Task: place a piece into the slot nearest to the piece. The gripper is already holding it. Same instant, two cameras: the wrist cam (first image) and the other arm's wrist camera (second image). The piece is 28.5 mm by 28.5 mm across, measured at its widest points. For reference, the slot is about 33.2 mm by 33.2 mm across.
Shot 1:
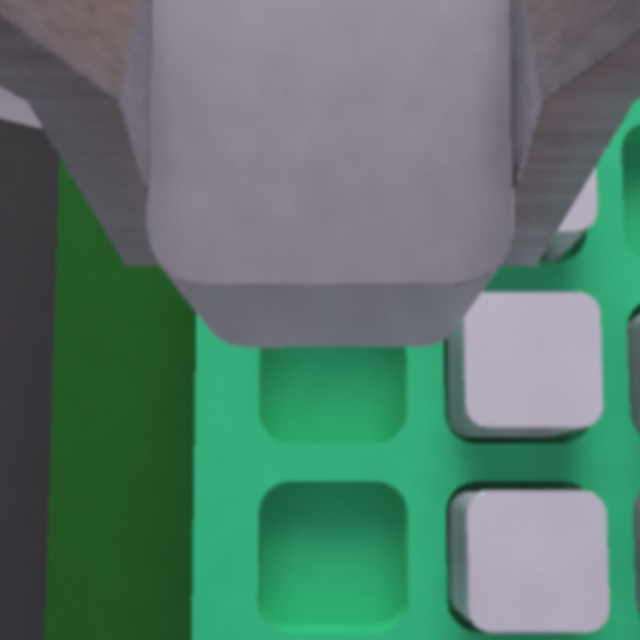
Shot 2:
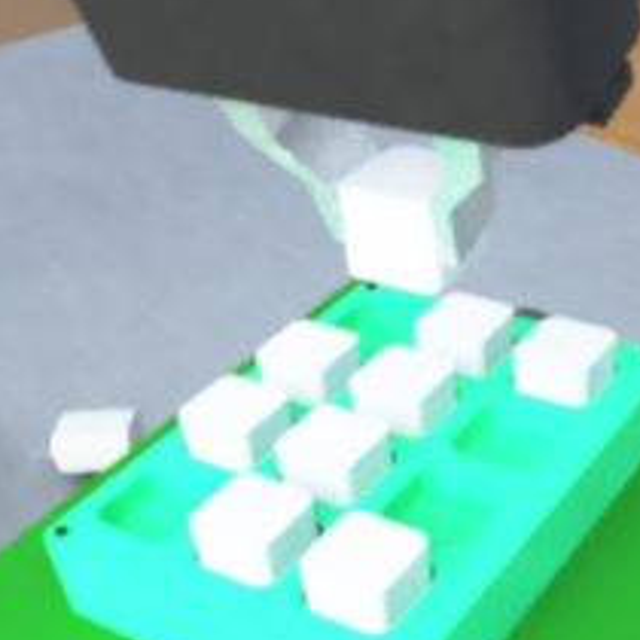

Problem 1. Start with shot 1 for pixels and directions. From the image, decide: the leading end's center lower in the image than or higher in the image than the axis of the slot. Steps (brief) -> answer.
Leading end at (332, 219), slot at (333, 370)
Gap along the axis ≈ 83.7 mm
Pushed straight in, it lands at (331, 362)
Its miss has a component of 7.7 px toward the top of the picture
Scale that way ≈ 4.39 px/mm
Offset = 7.7 / 4.39 = 1.8 mm
Answer: higher
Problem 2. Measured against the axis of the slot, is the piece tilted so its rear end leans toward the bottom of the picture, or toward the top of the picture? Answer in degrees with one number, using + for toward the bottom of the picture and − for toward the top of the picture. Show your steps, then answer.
Leading end at (332, 219)
20 mm back along its center line: (330, 125)
If it were straight, that would be at (332, 125)
The difference has a component of 0.0 px toward the bottom of the picture
At about 11.71 px/mm, that's 0.0 / 11.71 = 0.0 mm
Its rear end leans asin(0.0 / 20) = 0° that way
Answer: 0
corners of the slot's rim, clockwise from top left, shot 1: (259, 297), (406, 297), (407, 443), (258, 443)
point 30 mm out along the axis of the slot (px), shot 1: (333, 341)
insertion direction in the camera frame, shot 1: [0.00, 0.08, 1.00]
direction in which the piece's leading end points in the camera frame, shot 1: [0.01, 0.08, 1.00]
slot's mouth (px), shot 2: (443, 504)
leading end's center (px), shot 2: (419, 259)
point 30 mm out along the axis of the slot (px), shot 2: (436, 425)
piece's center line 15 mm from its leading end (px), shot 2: (414, 204)
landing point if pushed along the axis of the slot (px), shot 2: (441, 507)
